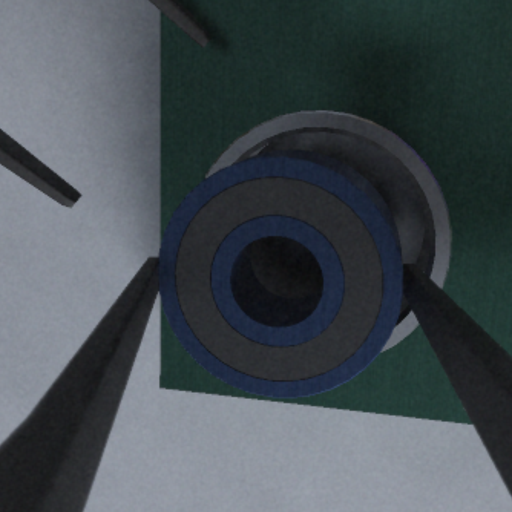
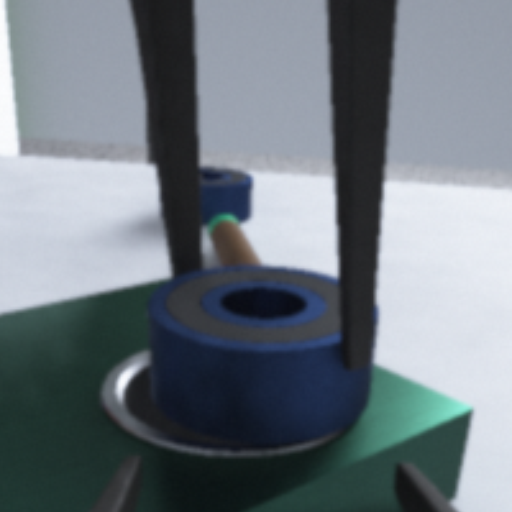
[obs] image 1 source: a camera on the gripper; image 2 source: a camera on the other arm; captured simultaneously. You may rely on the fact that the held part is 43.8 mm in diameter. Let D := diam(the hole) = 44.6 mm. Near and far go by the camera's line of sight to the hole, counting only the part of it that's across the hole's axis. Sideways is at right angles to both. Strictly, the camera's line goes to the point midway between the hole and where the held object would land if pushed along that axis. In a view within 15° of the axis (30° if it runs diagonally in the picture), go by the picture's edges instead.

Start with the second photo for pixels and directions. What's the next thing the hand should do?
Move the held part 6 mm to the left and 2 mm away from the viewer. Then slide it straight in.
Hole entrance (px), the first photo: [316, 244]
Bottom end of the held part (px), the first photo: [291, 258]
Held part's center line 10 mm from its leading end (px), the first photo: [283, 270]
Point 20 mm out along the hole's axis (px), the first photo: [305, 271]
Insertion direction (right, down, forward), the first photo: [0.16, -0.23, 0.96]
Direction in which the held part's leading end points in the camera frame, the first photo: [0.17, -0.20, 0.96]
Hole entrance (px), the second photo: [232, 387]
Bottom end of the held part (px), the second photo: [260, 387]
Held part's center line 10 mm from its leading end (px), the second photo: [262, 341]
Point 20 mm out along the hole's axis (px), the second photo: [236, 293]
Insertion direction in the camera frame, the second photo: [-0.04, 0.87, 0.49]
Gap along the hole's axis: 1 mm
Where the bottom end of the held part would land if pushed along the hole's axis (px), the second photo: [260, 392]
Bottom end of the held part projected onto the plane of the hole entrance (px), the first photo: [291, 257]
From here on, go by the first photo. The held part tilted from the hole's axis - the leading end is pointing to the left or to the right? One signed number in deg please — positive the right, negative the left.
1
